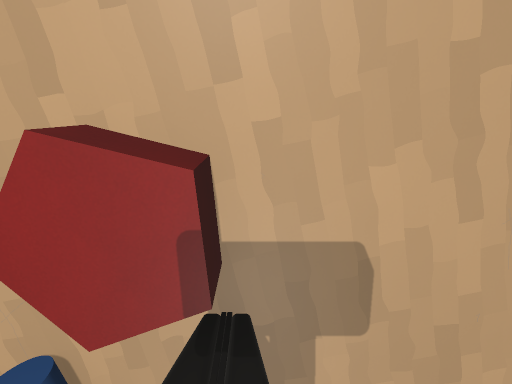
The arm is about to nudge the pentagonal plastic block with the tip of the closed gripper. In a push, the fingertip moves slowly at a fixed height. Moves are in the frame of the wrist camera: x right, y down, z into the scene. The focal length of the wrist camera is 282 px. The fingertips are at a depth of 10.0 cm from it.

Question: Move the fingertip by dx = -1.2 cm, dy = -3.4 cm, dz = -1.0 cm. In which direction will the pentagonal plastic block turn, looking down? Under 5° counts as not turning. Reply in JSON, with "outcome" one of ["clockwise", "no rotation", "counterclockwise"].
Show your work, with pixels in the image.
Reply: The push goes from [227, 327] to [186, 234].
In the image, it goes mostly up.
The center of mass is at [121, 232]. Projected to the push's height, it's at [131, 222].
The push's line passes right of the center of mass.
Pushing up, right of the center of mass, turns it counterclockwise.
Answer: {"outcome": "counterclockwise"}
